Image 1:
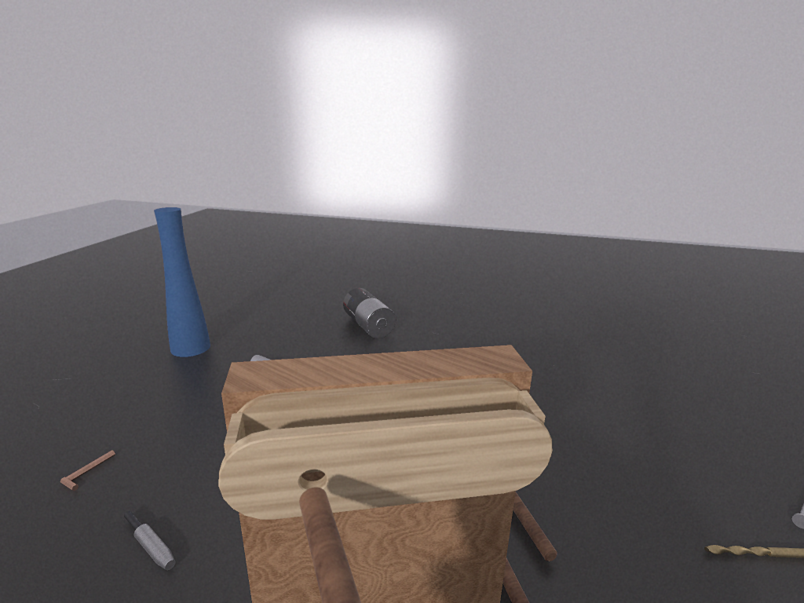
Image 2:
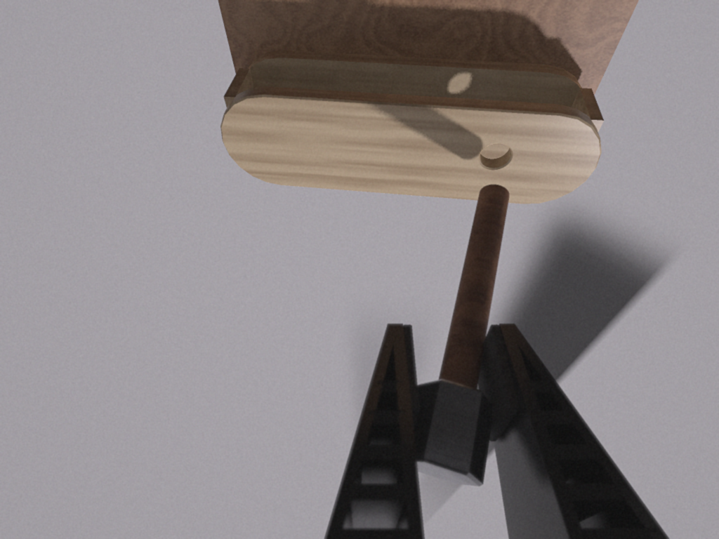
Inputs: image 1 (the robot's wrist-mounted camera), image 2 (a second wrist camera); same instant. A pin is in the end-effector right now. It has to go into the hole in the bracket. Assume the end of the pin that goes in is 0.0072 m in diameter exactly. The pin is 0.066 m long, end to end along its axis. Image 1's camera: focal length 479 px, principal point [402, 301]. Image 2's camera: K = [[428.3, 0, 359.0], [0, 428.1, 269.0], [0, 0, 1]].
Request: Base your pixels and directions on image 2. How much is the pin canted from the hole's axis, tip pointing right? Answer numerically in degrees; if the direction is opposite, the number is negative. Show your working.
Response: Tip at [494, 192]
50 mm back along its center line: [457, 382]
If it were straight, that would be at [515, 384]
The difference has a component of 57.6 px left
At about 5.63 px/mm, that's 57.6 / 5.63 = 10.2 mm
Its rear end leans asin(10.2 / 50) = 12° that way, so its tip points right
Answer: 12
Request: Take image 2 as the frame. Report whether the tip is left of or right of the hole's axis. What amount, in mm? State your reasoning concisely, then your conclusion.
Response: Tip at [494, 192], hole at [495, 156]
Gap along the axis ≈ 9.5 mm
Pushed straight in, it lands at [492, 167]
Its miss has a component of 4.5 px left
Scale that way ≈ 4.1 px/mm
Offset = 4.5 / 4.1 = 1.1 mm
Answer: 1.1 mm left
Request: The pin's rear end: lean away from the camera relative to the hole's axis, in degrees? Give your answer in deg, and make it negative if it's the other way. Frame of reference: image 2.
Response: 1
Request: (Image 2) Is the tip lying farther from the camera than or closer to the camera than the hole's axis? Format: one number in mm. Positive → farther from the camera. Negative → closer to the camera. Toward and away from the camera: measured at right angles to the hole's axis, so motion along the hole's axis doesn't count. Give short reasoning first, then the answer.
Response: Image 2: tip at [494, 192], hole at [495, 156]
Image 1: tip at [312, 496], hole at [313, 481]
Let g be the gap along the axis, d the offset away from image 2's camera, and s the offset to the right in image 2
s ≈ -1.1 mm
In image 2 it looks 8.4 mm out along the axis: 0.63 g + 0.78 d + 0.01 s = 8.4
In image 1 it looks 3.9 mm out along the axis: 0.67 g - 0.69 d + 0.27 s = 3.9
Solving: g = 9.5 mm, d = 3.1 mm
Answer: 3.1
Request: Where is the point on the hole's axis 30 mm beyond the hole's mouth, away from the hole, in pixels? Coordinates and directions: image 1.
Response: [312, 576]
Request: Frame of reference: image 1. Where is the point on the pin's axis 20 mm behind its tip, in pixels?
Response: [328, 554]
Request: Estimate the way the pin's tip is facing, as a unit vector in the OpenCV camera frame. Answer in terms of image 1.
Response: [-0.35, -0.28, 0.90]
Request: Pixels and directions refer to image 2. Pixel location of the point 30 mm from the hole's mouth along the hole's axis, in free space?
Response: [505, 246]
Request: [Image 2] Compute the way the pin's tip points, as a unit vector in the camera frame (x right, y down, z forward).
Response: [0.30, -0.81, 0.50]
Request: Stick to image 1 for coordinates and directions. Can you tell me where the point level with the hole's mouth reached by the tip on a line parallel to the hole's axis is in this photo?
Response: [312, 471]
